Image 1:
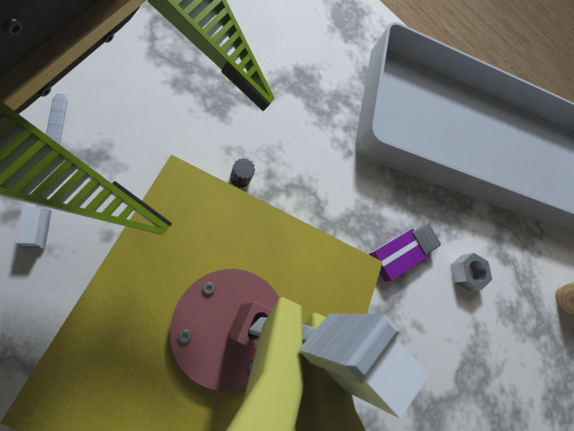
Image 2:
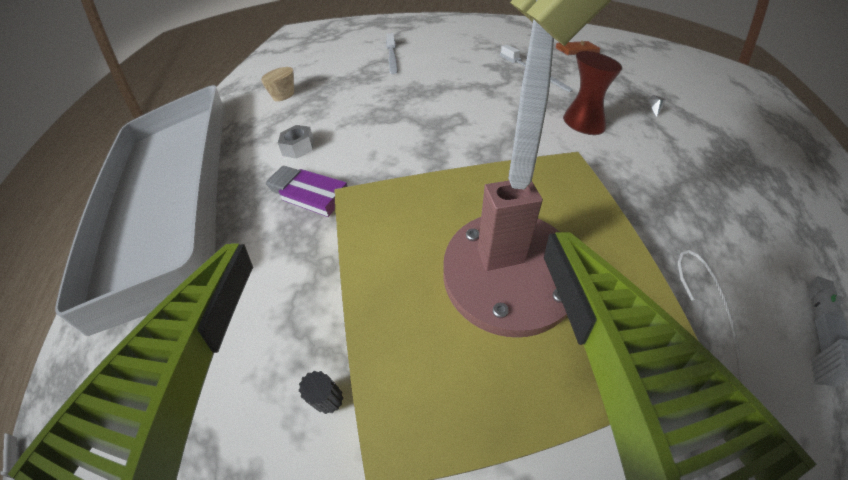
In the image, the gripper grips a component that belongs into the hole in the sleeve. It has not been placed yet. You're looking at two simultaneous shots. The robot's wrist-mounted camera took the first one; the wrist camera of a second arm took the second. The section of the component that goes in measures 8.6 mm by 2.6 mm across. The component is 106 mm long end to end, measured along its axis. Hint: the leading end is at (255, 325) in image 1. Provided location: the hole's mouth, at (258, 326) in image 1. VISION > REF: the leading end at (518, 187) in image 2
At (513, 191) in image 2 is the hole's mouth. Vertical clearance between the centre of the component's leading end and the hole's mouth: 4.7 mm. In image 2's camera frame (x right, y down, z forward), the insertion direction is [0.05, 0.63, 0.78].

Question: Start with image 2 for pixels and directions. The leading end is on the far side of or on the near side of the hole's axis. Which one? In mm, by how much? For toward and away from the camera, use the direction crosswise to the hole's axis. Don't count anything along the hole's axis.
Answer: 2 mm to the near side
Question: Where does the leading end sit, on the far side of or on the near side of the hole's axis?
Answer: Near side
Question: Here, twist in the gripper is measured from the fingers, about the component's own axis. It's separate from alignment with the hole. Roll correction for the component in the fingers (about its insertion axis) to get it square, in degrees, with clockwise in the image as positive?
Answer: -22°
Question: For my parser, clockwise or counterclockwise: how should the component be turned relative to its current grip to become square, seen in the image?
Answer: counterclockwise
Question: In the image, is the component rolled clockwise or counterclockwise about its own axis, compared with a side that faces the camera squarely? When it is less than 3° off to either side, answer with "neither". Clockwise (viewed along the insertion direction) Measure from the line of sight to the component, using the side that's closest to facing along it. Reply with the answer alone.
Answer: Counterclockwise
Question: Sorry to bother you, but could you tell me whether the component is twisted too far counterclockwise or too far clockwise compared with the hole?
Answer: Clockwise
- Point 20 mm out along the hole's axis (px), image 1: (268, 328)
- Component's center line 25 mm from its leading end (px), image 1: (267, 327)
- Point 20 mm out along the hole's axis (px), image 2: (521, 150)
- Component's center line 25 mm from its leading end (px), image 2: (528, 131)
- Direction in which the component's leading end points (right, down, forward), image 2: [0.05, 0.63, 0.78]
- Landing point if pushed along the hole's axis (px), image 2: (516, 196)
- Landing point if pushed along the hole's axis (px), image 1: (253, 324)
